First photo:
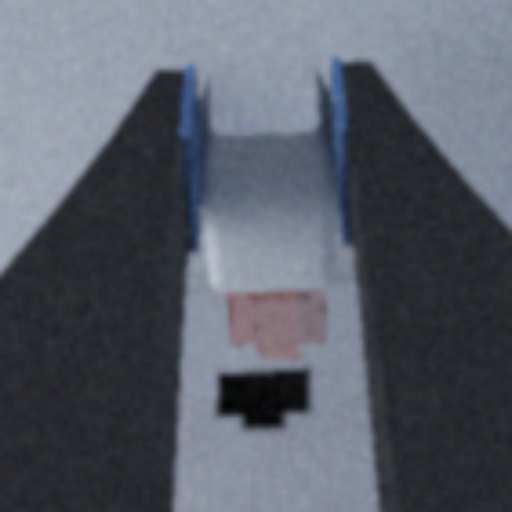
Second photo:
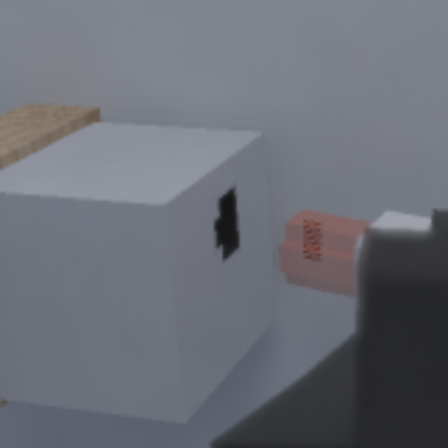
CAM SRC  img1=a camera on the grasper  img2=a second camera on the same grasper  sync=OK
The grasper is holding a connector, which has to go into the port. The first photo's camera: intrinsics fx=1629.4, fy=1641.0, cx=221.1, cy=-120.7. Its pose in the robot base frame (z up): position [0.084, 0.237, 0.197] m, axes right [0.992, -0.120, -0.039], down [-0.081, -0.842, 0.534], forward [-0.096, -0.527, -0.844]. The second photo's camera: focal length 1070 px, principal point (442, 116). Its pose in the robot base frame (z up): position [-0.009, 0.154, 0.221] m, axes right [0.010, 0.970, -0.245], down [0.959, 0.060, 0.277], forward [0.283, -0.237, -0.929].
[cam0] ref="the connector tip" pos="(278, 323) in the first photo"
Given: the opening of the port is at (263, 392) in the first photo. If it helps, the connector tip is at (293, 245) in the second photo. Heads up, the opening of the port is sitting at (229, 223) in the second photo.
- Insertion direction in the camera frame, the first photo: [0.13, 0.84, 0.53]
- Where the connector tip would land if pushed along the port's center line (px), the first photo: (289, 390)

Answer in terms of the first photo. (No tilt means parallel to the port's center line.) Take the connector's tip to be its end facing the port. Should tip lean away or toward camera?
toward

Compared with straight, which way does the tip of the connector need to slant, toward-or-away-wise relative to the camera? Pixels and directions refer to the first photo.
Toward the camera

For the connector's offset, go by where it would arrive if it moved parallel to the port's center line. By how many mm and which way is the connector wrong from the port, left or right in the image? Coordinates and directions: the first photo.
3.3 mm right

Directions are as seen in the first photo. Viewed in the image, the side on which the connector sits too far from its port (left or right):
Right
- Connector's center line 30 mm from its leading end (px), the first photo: (267, 154)
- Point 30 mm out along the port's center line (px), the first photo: (234, 218)
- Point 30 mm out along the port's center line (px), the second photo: (389, 236)

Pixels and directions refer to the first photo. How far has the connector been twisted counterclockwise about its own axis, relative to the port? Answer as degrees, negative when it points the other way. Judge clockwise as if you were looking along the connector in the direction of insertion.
+2
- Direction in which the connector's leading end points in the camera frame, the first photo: [0.06, 0.79, 0.61]
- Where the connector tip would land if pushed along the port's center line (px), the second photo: (230, 240)
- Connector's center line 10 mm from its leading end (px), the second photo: (344, 256)
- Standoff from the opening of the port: 12.0 mm

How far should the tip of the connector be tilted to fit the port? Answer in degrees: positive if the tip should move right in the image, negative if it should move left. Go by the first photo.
+3°
